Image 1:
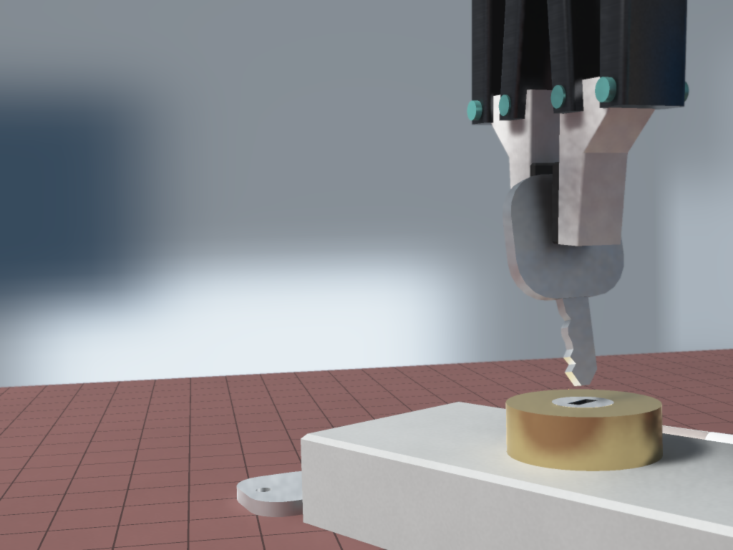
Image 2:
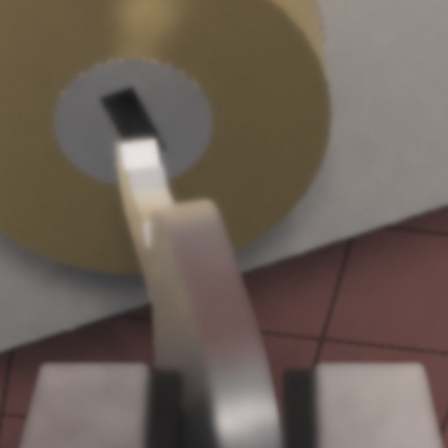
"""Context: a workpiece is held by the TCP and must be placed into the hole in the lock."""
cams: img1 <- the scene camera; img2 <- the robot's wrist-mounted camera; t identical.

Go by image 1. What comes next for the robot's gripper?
Tilt the workpiece's rear end 6° right and 8° towards the camera, pivoting on its tip. Roll it 21° counterclockwise, as seen from its rear end. Then slide it straight in.
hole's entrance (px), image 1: [582, 402]
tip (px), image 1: [581, 385]
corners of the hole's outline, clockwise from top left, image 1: [566, 403], [586, 399], [598, 400], [578, 405]
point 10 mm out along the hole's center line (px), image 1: [581, 354]
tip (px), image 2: [132, 149]
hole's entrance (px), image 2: [133, 123]
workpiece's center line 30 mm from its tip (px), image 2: [211, 411]
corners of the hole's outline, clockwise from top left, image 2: [98, 97], [132, 85], [167, 149], [133, 161]
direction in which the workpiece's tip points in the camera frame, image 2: [-0.22, -0.67, 0.71]
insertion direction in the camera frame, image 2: [-0.05, -0.69, 0.72]
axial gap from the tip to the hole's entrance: 4 mm
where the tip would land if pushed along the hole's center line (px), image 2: [132, 122]
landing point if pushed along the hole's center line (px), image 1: [582, 402]
